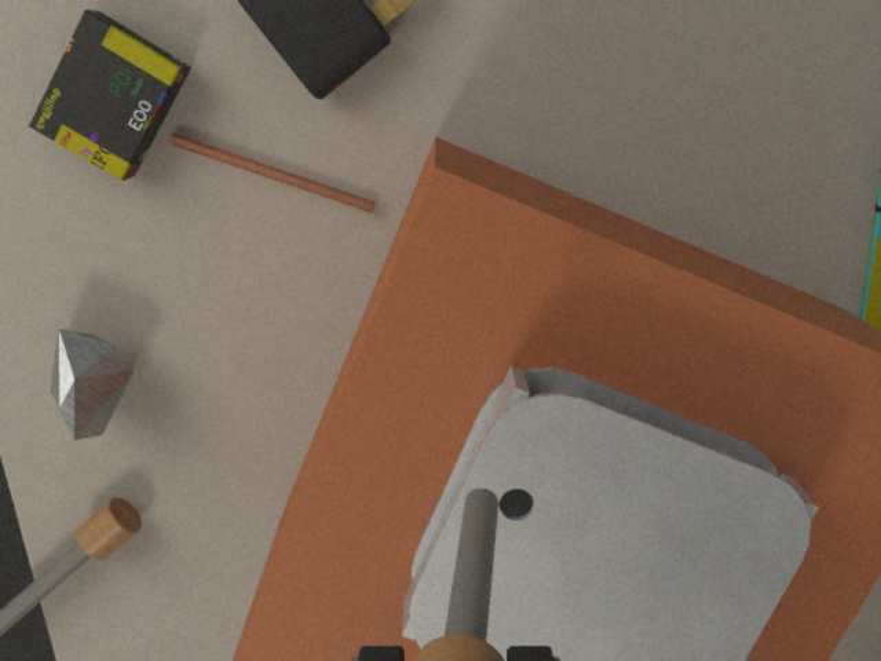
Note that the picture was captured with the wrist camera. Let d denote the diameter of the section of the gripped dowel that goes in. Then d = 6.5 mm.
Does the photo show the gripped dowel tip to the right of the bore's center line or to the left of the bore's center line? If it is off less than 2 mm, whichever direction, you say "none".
left
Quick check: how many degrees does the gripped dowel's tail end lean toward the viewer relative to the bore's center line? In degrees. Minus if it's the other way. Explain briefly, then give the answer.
Tip at (481, 503)
30 mm back along its center line: (470, 596)
If it were straight, that would be at (490, 586)
The difference has a component of 8.4 px away from the viewer
At about 5.44 px/mm, that's 8.4 / 5.44 = 1.5 mm
Its tail end leans asin(1.5 / 30) = 3° that way, so its tip points toward the viewer
Answer: -3
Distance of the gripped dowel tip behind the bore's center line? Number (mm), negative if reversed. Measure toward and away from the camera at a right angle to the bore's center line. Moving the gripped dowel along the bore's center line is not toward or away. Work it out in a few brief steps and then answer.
Tip at (481, 503), bore at (516, 504)
Gap along the axis ≈ 19.3 mm
Pushed straight in, it lands at (477, 462)
Its miss has a component of 47.5 px toward the viewer
Scale that way ≈ 4.28 px/mm
Offset = 47.5 / 4.28 = 11.1 mm
Answer: -11.1
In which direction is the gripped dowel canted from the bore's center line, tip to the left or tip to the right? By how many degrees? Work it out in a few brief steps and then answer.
Tip at (481, 503)
30 mm back along its center line: (470, 596)
If it were straight, that would be at (490, 586)
The difference has a component of 21.3 px to the left
At about 6.13 px/mm, that's 21.3 / 6.13 = 3.5 mm
Its tail end leans asin(3.5 / 30) = 7° that way, so its tip points to the right
Answer: right, 7°
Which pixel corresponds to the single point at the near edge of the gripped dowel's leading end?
(479, 488)
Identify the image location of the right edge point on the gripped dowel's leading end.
(498, 501)
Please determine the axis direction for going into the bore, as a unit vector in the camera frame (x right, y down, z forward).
[0.00, -0.27, 0.96]
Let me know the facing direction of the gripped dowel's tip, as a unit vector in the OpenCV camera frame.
[0.11, -0.34, 0.94]
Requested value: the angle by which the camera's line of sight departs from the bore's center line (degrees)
27°
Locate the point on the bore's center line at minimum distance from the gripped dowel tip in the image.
(524, 549)
